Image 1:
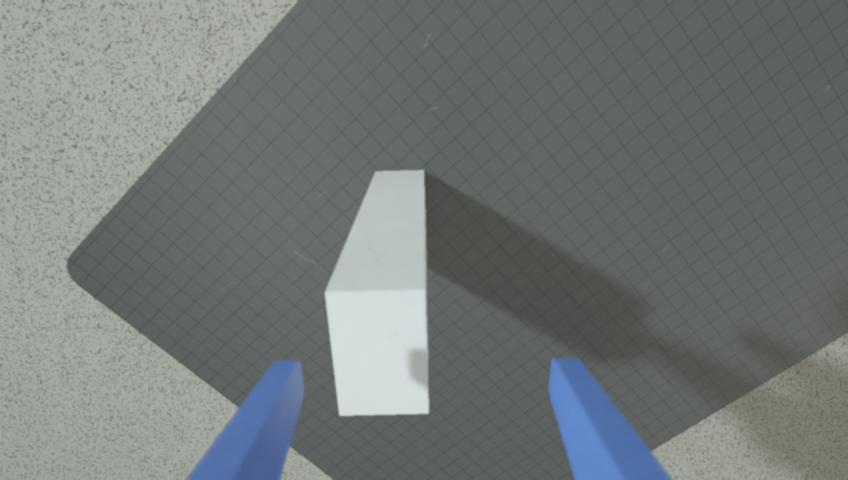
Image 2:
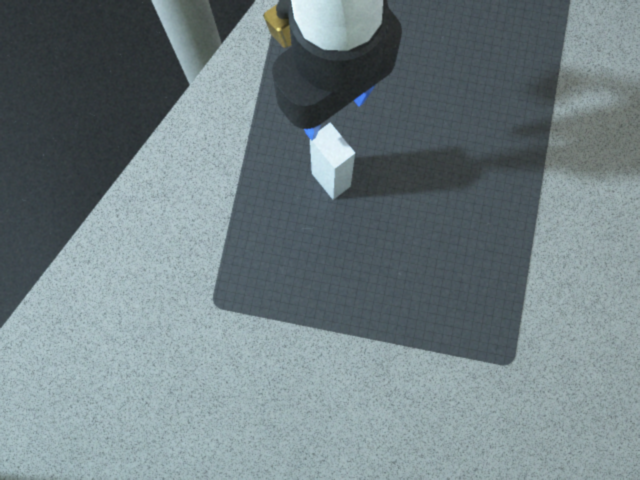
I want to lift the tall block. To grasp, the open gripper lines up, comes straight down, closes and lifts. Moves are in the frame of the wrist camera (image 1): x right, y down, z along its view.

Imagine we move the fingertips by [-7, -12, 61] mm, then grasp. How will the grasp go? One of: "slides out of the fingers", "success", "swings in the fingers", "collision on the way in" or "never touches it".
success

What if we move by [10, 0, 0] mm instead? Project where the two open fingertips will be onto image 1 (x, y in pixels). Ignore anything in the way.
[353, 375] and [601, 373]

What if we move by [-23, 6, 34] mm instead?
[248, 362] and [430, 360]

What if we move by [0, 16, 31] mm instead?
[333, 402] and [518, 400]
